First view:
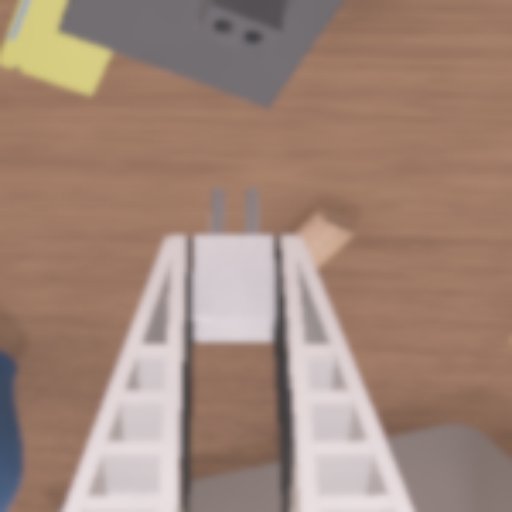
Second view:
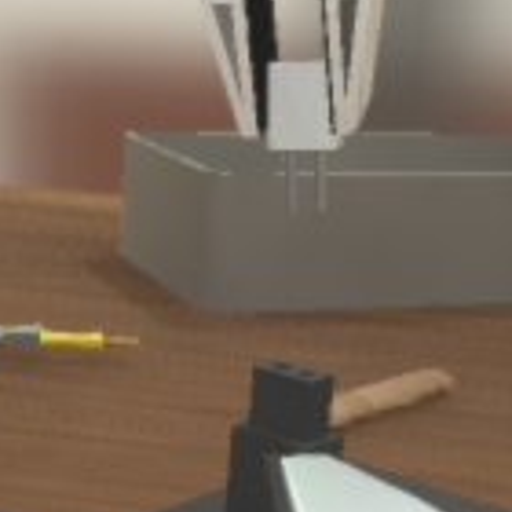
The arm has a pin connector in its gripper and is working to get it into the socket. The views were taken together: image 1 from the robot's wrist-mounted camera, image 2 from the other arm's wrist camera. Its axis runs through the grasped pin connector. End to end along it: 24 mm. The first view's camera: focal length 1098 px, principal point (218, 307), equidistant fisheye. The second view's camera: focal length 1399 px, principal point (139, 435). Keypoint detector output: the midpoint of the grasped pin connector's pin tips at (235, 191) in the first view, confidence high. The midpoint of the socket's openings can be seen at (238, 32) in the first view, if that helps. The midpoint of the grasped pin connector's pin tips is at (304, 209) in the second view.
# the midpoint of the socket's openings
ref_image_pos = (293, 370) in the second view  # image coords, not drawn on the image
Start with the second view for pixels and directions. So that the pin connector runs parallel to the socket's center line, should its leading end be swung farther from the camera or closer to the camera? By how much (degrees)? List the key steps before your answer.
If it were straight, the pin connector would be seen about 80° from end-on
It's seen about 82° from end-on
Its back end leans 82 - 80 = 2° farther from the camera, so its leading end points closer to the camera
Answer: 2° farther
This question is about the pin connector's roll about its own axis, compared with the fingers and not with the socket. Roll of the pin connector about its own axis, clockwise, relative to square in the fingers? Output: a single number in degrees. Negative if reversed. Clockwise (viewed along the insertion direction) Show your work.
Across its leading end, its midline runs from (284, 208) to (325, 209)
Square in the fingers, that would run from (284, 208) to (324, 209)
So it's rolled about 1° counterclockwise
Answer: -1
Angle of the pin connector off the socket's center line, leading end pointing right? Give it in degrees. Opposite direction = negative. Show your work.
Leading end at (304, 209)
20 mm back along its center line: (305, 88)
If it were straight, that would be at (316, 89)
The difference has a component of 11.1 px left
At about 6.04 px/mm, that's 11.1 / 6.04 = 1.8 mm
Its back end leans asin(1.8 / 20) = 5° that way, so its leading end points right
Answer: +5
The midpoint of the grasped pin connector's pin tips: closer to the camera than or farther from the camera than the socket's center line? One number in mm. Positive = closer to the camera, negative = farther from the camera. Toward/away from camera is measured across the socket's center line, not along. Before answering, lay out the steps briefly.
The second view: leading end at (304, 209), socket at (293, 370)
The first view: leading end at (235, 191), socket at (238, 32)
Let g be the gap along the axis, d the offset away from the second view's camera, and s the offset to the right in the second view
s ≈ -0.8 mm
In the second view it looks 27.5 mm out along the axis: 0.96 g + 0.28 d = 27.5
In the first view it looks 23.5 mm out along the axis: 0.69 g + 0.69 d + 0.22 s = 23.5
Solving: g = 26.3 mm, d = 8.0 mm
Answer: -8.0
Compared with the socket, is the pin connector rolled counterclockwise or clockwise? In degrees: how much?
23° counterclockwise
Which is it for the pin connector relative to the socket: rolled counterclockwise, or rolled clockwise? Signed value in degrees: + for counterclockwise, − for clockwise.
+23
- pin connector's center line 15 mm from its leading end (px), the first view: (234, 275)
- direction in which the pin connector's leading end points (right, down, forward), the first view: [0.02, -0.85, 0.53]
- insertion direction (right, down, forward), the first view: [0.12, -0.84, 0.53]
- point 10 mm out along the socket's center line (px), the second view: (299, 313)
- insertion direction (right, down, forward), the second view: [-0.06, 0.94, 0.33]
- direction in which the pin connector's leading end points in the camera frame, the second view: [0.03, 0.96, 0.29]
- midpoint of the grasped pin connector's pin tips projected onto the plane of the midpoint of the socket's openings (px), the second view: (290, 356)
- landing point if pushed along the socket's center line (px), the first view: (252, 68)
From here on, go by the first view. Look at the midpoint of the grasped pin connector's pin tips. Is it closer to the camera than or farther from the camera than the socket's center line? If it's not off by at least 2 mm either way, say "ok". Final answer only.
farther
